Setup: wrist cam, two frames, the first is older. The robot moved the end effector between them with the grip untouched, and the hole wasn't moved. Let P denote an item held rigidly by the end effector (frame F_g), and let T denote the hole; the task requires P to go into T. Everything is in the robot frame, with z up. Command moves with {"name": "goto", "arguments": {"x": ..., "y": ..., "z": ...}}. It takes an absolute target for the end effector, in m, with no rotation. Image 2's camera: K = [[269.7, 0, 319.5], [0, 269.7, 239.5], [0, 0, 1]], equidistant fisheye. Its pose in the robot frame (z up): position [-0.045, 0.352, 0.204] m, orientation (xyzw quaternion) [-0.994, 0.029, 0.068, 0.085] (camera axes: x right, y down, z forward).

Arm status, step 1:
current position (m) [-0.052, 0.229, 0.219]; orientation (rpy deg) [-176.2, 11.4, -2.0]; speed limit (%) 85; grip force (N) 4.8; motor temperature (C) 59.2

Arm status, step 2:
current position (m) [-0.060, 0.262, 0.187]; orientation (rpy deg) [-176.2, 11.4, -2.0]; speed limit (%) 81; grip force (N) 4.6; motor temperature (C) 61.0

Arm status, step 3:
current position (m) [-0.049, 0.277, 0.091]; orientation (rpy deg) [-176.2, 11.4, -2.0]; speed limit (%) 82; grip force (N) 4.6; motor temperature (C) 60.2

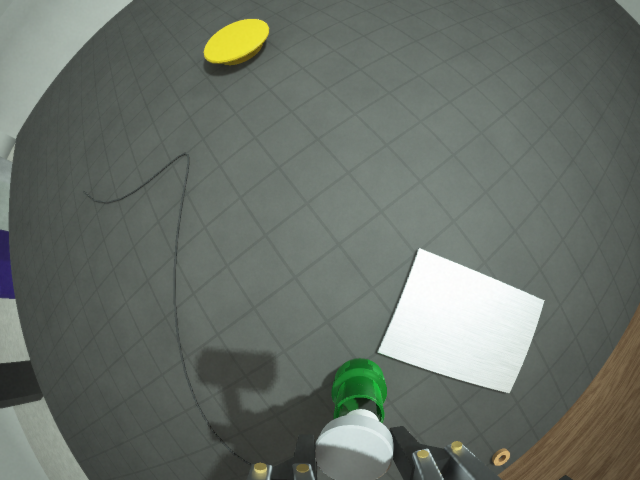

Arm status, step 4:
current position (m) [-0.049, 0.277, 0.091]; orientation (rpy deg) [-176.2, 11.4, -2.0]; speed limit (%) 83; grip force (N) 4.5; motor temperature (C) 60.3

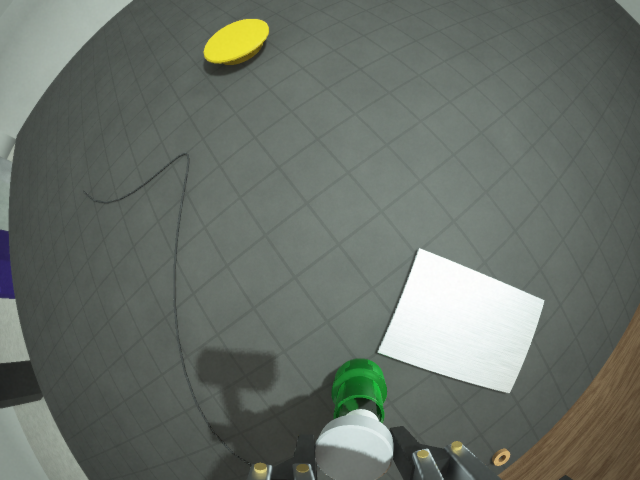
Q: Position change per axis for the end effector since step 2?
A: [0.011, 0.015, -0.096]
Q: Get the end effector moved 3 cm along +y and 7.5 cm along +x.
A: {"name": "goto", "arguments": {"x": 0.026, "y": 0.307, "z": 0.091}}
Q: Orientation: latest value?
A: [-176.2, 11.4, -2.0]
